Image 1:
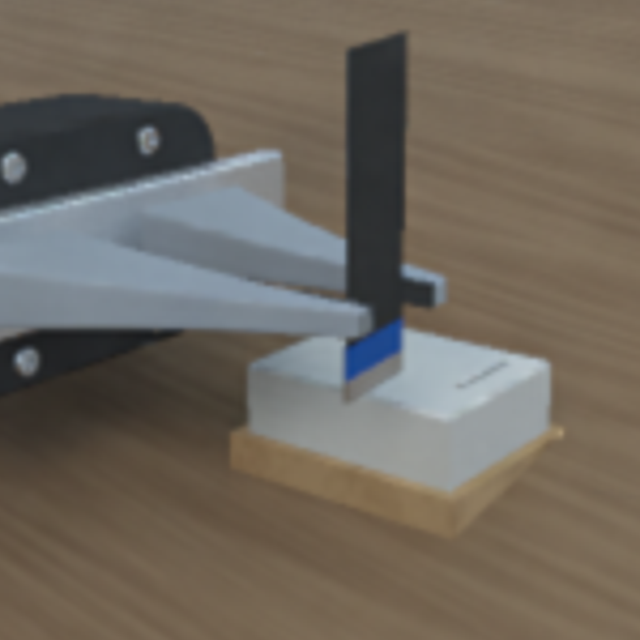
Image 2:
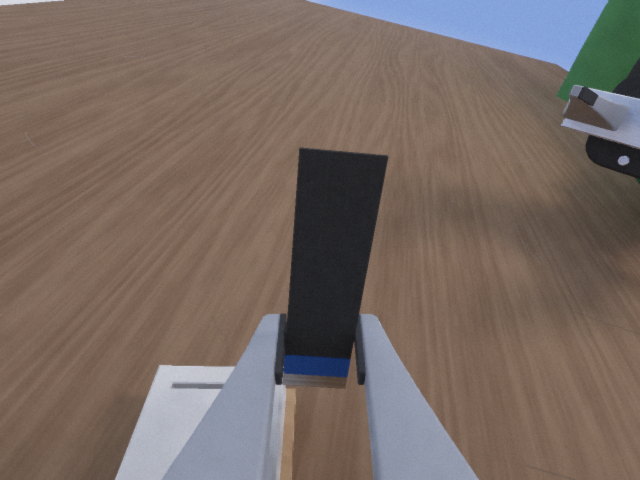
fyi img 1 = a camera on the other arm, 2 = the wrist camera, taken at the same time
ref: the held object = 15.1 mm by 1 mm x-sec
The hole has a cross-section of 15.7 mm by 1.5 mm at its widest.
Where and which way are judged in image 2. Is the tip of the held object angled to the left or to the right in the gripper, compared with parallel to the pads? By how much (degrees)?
5.4 degrees left

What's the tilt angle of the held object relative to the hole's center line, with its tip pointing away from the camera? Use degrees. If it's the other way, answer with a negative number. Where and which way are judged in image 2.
-3.1

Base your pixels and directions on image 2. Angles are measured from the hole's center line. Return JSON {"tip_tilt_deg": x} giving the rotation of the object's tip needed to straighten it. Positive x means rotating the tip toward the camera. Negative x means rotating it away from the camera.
{"tip_tilt_deg": -3.1}

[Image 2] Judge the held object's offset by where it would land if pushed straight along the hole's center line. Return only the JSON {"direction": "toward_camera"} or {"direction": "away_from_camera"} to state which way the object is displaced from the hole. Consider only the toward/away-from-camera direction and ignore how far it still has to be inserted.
{"direction": "toward_camera"}

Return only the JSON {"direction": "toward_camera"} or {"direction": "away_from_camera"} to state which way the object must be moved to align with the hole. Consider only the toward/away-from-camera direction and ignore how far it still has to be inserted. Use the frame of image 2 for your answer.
{"direction": "away_from_camera"}

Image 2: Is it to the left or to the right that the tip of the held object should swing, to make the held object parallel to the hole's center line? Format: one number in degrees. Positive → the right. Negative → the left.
4.8

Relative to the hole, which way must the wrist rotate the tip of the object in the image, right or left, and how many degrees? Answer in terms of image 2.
Right, 4.8 degrees

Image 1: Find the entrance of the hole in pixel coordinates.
[482, 374]

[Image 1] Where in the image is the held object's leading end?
[373, 386]

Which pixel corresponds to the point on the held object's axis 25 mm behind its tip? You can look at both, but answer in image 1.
[375, 246]

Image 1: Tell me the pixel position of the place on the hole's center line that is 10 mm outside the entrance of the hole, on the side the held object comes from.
[483, 321]

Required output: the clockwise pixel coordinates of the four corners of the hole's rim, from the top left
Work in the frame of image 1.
[455, 385], [501, 361], [508, 362], [462, 387]

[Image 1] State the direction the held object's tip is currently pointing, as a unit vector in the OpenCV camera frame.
[0.00, 0.93, 0.38]

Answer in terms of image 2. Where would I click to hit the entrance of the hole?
[202, 385]

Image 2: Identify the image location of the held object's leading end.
[314, 385]

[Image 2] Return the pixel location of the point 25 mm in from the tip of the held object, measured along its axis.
[324, 305]

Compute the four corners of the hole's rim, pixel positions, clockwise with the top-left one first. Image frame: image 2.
[172, 382], [233, 383], [232, 388], [170, 387]

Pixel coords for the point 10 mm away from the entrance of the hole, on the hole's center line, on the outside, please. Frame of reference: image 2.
[196, 360]

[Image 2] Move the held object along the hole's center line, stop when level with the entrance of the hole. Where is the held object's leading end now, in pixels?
[313, 399]

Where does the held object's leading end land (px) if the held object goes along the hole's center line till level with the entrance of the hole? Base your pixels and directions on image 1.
[373, 418]
